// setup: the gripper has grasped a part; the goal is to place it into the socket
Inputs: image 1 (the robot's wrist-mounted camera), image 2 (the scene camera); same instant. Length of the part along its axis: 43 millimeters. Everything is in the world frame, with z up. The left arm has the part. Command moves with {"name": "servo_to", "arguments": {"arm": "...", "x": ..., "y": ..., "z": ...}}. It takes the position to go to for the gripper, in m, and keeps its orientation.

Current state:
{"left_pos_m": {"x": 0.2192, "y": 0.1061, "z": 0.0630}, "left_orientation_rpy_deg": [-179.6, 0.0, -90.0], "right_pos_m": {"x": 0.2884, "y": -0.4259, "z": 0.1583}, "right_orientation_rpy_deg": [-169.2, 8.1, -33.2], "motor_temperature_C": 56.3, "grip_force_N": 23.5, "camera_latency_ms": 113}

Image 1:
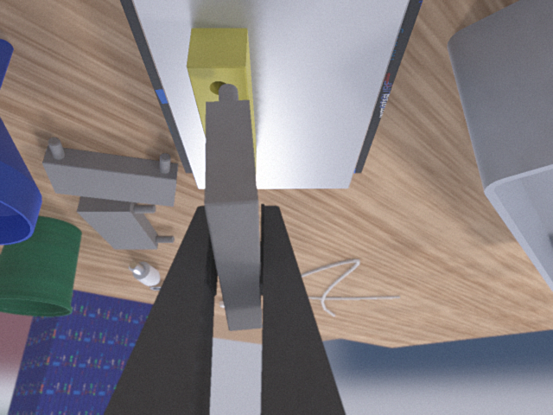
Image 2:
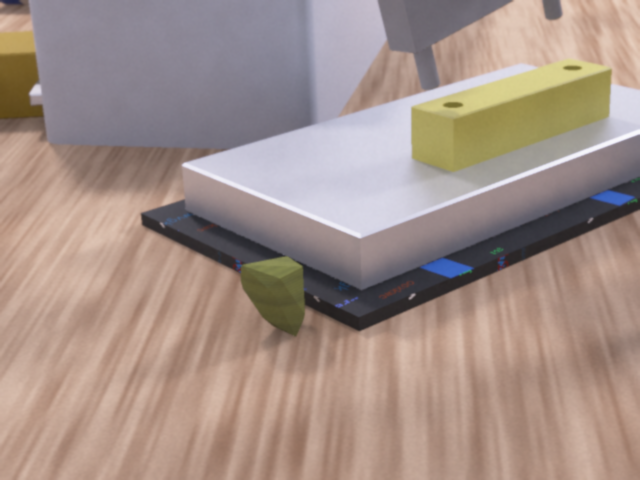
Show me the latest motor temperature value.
56.3 C
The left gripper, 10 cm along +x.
{"name": "servo_to", "arguments": {"arm": "left", "x": 0.3192, "y": 0.1061, "z": 0.0630}}
